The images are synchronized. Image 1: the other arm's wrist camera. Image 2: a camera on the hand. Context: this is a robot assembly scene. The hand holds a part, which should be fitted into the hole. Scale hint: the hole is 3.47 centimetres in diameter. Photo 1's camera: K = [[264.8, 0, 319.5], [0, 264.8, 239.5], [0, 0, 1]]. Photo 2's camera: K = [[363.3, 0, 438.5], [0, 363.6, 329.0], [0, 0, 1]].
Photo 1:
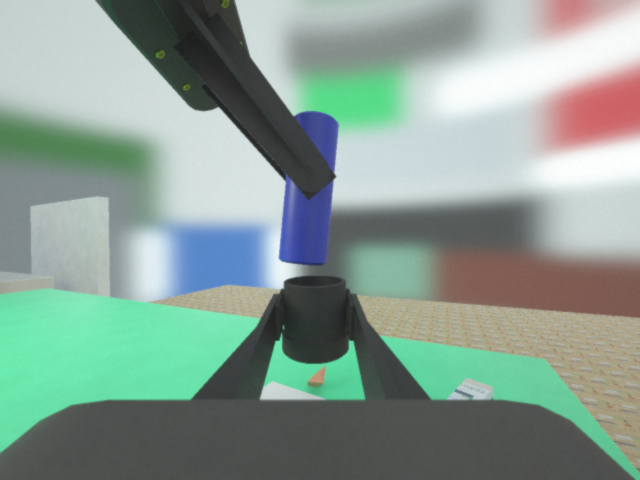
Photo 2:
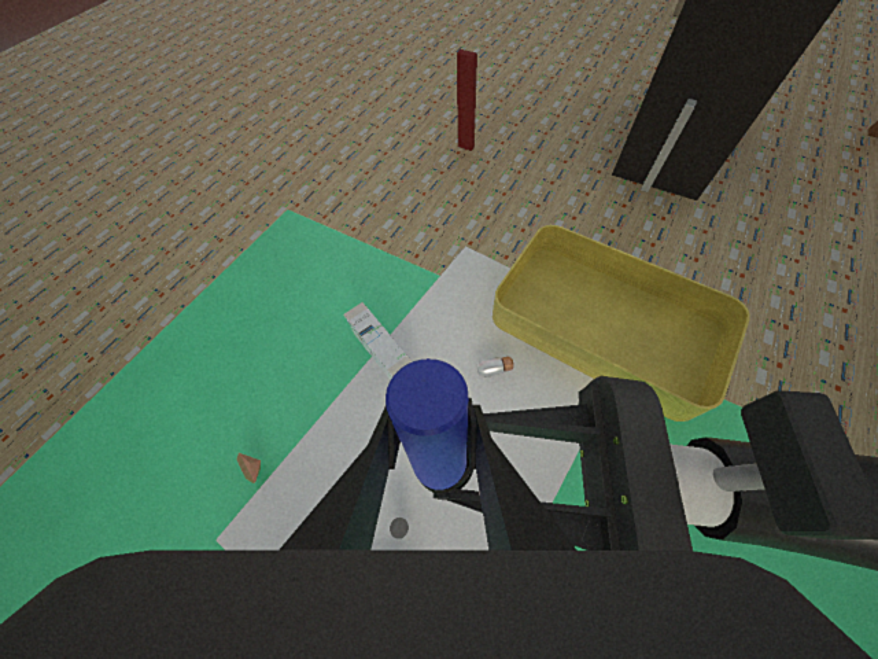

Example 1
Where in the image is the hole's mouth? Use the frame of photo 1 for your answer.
(314,280)
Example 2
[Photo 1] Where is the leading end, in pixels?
(302,262)
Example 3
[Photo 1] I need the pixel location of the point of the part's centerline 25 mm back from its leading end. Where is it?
(305,223)
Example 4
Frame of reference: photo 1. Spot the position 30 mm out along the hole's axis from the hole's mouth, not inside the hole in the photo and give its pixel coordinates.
(314,233)
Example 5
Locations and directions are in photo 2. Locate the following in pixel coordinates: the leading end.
(439,461)
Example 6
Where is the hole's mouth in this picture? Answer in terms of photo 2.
(443,450)
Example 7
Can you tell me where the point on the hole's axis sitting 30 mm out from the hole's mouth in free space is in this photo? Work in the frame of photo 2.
(443,440)
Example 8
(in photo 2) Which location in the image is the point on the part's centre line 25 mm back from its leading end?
(436,447)
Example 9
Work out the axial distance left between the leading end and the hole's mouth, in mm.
11
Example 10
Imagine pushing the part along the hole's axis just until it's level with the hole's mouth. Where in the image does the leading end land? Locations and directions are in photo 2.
(439,464)
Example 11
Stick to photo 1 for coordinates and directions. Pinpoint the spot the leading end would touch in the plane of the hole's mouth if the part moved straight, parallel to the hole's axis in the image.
(302,280)
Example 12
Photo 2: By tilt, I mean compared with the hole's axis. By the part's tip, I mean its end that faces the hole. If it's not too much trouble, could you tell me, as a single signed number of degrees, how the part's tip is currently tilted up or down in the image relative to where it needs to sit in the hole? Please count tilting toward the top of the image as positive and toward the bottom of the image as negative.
-6°
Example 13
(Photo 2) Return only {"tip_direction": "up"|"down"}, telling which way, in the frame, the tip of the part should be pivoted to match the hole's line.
{"tip_direction": "up"}
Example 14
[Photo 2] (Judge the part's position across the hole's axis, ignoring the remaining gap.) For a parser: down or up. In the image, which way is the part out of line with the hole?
down
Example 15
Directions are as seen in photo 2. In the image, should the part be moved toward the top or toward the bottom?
Top
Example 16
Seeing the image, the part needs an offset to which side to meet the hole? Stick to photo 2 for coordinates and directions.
The right
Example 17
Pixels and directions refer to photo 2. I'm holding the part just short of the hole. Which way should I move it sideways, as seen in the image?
Right.
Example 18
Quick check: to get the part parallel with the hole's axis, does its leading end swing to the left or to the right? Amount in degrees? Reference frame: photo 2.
2° left
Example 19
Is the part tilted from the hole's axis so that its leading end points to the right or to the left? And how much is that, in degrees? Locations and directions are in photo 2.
2° right
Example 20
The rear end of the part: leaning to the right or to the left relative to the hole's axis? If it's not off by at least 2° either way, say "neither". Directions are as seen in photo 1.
Right
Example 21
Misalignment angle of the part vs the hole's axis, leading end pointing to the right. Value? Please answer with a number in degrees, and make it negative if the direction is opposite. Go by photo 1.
-6
